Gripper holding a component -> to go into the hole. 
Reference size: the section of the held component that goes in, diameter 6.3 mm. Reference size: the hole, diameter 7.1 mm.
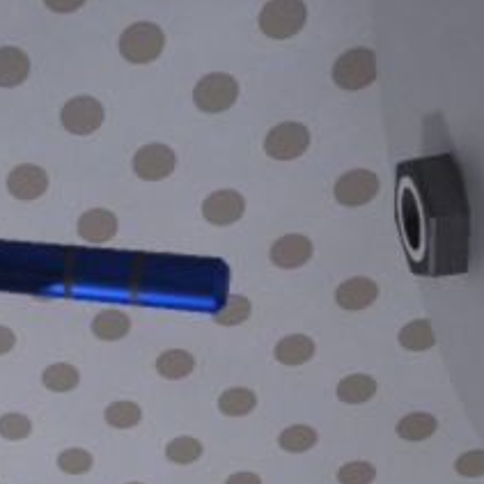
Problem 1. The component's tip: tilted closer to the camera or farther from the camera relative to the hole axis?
Closer
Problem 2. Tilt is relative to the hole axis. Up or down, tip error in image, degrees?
Down 14°
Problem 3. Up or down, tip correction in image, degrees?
Up 14°
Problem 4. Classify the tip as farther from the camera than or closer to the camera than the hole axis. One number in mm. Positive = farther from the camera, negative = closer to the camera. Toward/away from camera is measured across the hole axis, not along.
-3.2
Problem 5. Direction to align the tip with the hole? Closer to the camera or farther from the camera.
Farther
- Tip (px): [227, 286]
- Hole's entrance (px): [411, 218]
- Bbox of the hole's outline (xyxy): [401, 186, 421, 250]
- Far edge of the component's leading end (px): [229, 287]
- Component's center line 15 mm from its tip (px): [91, 273]
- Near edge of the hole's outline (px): [420, 216]
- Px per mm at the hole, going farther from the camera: 2.5
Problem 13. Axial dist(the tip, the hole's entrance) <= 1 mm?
No
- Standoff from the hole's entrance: 20.2 mm
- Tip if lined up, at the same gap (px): [218, 247]
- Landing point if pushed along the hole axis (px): [426, 258]
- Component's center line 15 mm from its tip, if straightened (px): [89, 305]
